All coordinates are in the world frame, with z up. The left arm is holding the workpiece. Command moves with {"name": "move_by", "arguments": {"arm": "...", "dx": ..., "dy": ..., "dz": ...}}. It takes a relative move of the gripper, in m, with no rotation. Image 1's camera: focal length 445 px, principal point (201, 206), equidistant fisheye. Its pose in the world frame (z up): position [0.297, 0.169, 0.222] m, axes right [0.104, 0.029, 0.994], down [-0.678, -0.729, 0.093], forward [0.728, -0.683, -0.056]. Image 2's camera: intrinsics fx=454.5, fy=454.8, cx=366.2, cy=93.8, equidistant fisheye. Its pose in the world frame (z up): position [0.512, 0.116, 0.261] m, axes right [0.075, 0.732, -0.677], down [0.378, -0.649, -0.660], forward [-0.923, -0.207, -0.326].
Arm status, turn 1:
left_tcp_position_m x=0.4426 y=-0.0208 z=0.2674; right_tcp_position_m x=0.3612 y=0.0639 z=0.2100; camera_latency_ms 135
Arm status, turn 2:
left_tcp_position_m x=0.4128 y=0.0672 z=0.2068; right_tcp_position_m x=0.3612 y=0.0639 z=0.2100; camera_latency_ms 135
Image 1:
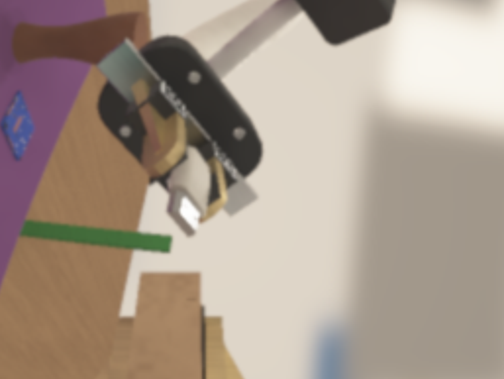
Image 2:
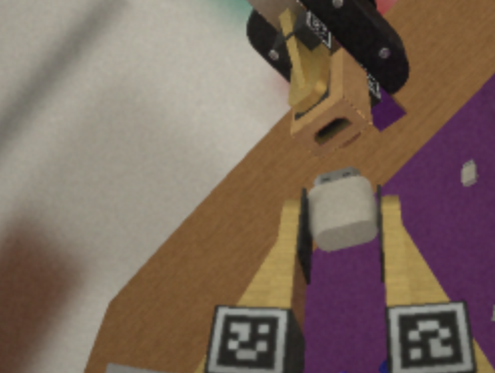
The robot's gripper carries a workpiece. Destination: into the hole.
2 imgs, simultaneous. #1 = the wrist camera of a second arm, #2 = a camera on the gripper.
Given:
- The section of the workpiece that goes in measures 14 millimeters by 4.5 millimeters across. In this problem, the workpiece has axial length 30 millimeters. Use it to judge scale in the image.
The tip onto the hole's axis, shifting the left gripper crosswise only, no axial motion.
{"name": "move_by", "arguments": {"arm": "left", "dx": -0.0008, "dy": -0.0047, "dz": -0.0018}}
